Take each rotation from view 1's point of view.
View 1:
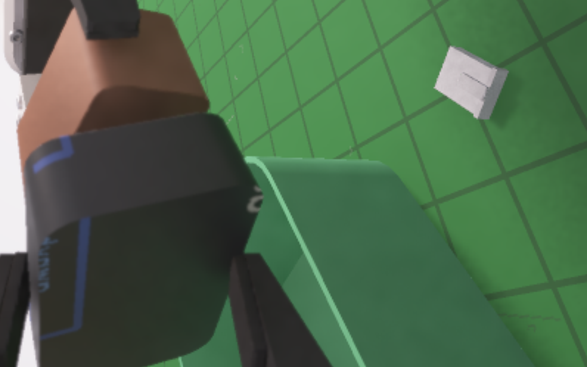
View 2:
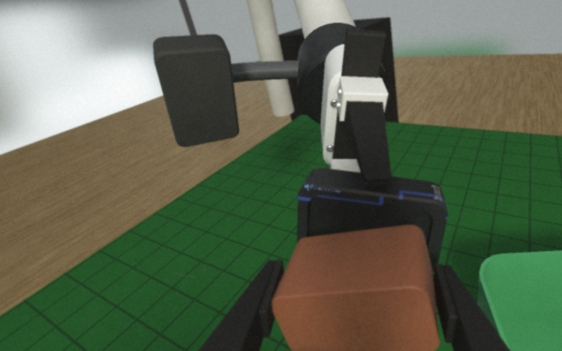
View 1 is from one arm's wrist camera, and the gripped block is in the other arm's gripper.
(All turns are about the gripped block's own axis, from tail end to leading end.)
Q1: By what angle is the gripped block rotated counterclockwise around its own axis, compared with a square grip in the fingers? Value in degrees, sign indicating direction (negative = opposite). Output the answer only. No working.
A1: -16
